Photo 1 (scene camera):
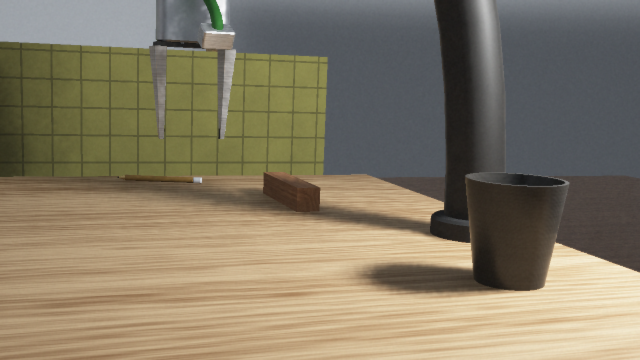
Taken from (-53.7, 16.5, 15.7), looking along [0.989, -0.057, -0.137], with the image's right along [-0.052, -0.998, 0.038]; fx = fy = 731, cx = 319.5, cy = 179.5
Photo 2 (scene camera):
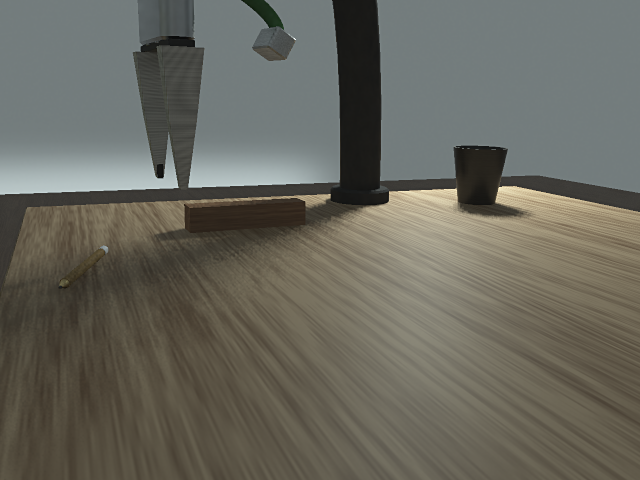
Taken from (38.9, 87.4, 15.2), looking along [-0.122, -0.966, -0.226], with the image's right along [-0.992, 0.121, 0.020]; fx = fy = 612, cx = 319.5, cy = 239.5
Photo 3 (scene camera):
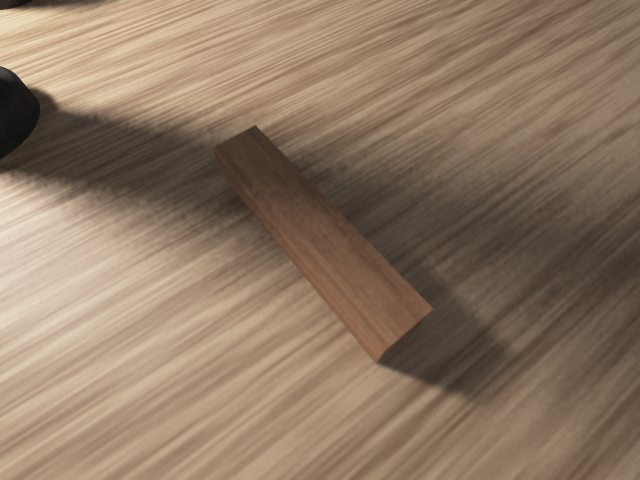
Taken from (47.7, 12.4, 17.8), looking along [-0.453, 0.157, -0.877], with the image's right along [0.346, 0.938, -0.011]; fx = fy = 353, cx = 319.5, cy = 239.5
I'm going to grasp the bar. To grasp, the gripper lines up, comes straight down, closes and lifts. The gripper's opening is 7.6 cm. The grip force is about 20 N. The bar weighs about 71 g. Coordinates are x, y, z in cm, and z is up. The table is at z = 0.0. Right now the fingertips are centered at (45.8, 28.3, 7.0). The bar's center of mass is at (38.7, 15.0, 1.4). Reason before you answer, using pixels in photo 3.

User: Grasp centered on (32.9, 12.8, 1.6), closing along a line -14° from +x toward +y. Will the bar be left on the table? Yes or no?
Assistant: Open fingertips: (243, 118) and (244, 217)
Their height above the table: 1.6 cm
Way in: clear.
The fingers overlap it by 1.3 cm from their tips.
They meet a corner or a slope.
That's too steep for friction to hold.
Answer: Yes
